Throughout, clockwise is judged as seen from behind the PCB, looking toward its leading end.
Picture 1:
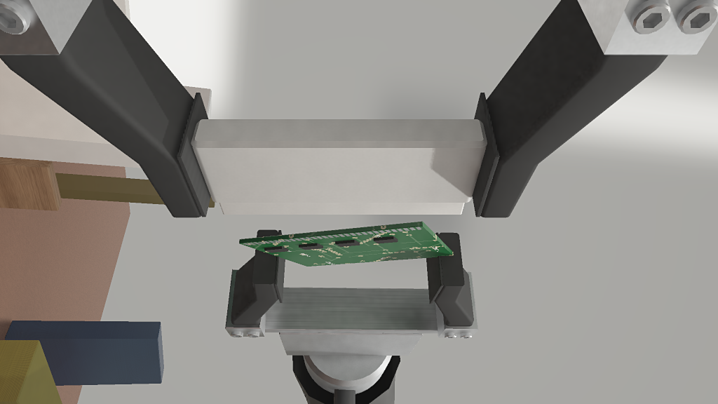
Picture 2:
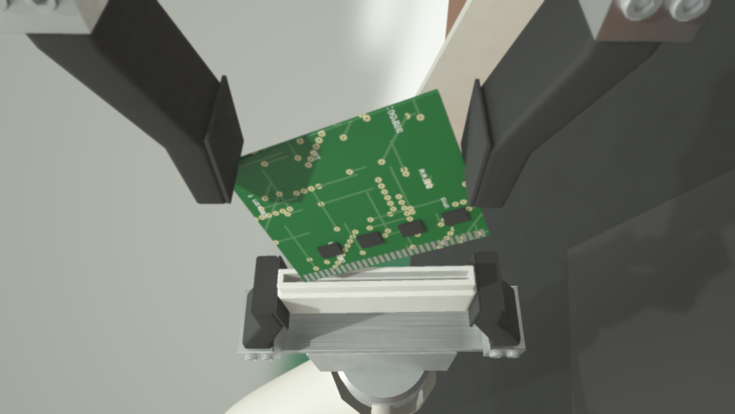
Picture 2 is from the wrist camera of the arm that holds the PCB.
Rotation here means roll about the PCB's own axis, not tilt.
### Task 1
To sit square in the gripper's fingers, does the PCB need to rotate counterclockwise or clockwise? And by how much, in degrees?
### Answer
1.0° counterclockwise
